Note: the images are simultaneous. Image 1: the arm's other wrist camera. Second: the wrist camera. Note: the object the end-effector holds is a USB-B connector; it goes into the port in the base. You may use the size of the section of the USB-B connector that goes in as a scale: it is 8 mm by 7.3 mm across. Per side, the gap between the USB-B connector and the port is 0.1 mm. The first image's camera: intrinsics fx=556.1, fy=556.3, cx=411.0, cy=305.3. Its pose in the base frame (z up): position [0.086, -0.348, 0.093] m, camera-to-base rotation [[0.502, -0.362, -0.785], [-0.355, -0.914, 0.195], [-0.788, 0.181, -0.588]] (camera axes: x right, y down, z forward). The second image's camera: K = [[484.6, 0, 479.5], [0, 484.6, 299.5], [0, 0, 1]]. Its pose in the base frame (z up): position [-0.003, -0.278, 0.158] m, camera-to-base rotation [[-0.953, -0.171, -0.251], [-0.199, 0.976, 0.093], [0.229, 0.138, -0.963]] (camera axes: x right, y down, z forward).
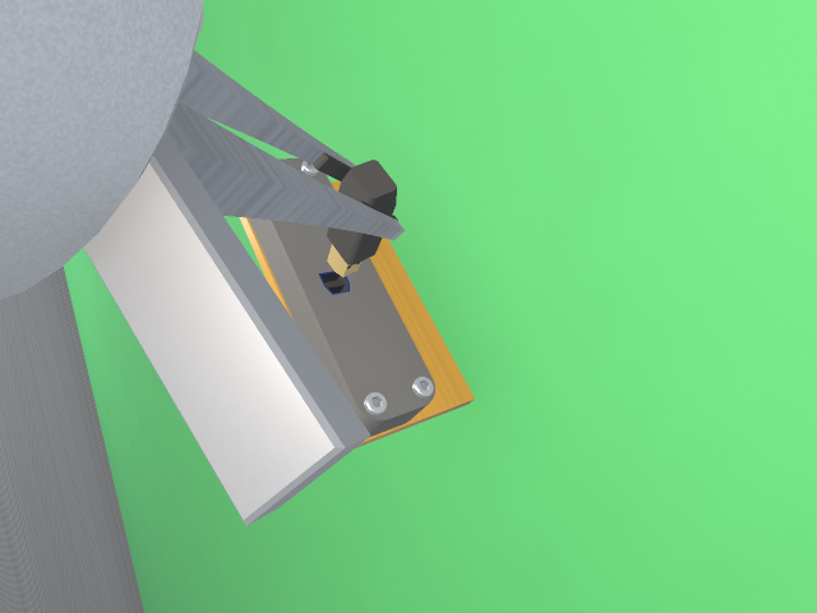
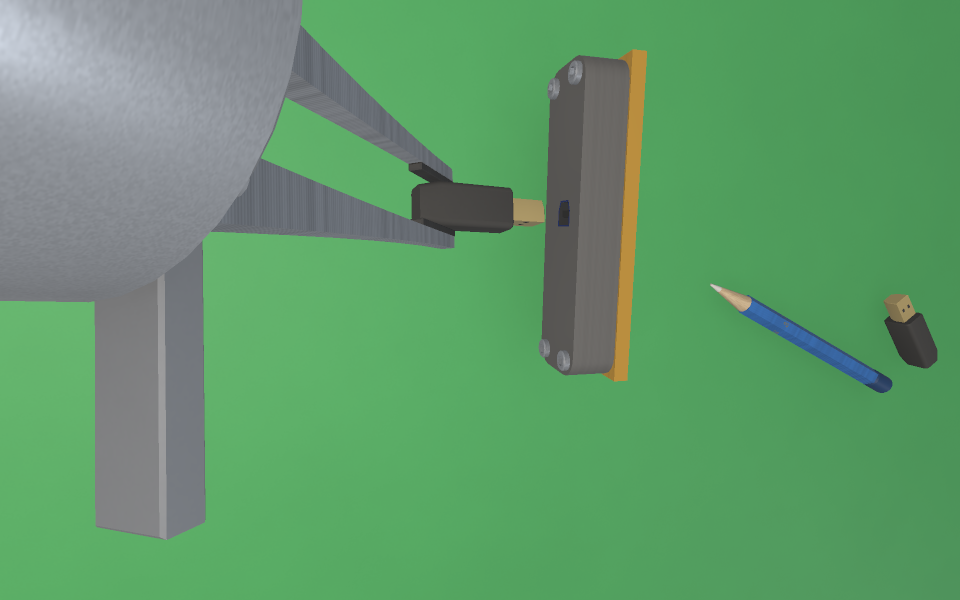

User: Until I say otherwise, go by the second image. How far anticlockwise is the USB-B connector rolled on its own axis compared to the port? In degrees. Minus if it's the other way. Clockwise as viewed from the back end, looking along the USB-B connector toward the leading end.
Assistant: +10
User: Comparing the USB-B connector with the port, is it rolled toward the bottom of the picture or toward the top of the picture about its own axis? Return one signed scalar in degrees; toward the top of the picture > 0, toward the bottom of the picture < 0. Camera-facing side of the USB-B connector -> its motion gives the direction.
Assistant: +10
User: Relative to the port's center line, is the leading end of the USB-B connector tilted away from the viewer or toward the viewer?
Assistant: away
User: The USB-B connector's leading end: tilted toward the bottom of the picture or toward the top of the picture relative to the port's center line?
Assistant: down
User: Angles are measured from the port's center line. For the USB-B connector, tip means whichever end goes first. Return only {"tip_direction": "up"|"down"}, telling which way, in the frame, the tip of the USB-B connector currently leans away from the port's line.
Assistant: {"tip_direction": "down"}
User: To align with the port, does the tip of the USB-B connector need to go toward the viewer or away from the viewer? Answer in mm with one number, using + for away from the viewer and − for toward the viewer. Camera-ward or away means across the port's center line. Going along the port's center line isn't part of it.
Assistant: +0.5
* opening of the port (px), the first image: x=336, y=282
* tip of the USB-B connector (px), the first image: x=343, y=265
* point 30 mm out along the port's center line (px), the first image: x=370, y=223
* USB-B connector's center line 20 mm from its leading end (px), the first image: x=356, y=228
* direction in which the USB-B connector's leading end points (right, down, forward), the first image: [-0.28, 0.46, 0.84]
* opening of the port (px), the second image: x=564, y=213
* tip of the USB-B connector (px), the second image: x=538, y=213
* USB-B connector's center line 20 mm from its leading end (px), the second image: x=483, y=209
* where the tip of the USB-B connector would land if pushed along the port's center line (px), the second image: x=564, y=214
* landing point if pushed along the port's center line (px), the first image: x=334, y=281
